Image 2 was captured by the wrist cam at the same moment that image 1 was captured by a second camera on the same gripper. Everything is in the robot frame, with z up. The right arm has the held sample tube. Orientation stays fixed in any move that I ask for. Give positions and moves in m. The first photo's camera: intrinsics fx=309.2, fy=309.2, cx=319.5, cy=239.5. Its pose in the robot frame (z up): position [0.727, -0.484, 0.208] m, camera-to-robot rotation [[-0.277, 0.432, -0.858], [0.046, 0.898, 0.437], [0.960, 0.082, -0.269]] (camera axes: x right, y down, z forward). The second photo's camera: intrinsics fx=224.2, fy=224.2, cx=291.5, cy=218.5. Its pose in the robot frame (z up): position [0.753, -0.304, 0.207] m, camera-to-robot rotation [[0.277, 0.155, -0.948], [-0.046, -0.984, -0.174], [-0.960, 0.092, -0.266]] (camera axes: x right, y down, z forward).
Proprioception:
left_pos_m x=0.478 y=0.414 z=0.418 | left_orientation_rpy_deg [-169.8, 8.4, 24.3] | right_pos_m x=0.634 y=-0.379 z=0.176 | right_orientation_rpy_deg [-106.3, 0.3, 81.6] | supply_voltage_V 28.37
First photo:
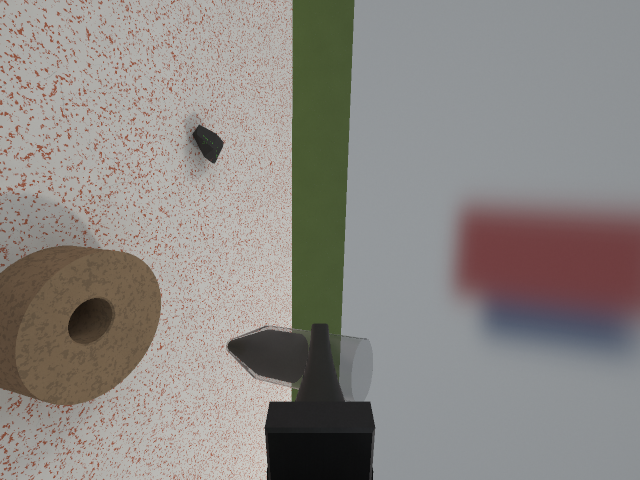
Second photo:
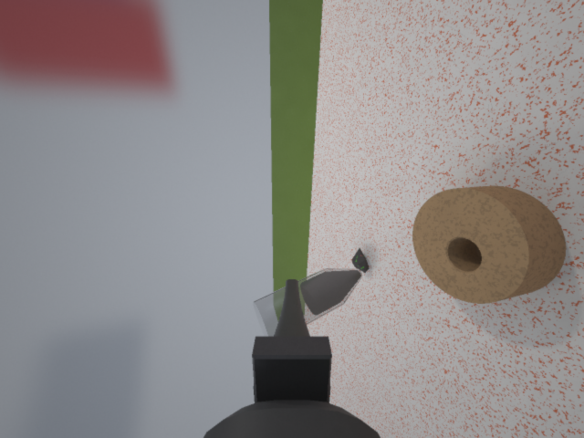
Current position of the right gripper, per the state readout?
x=0.634 y=-0.379 z=0.176

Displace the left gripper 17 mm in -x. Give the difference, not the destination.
x=-0.017 y=0.000 z=0.000
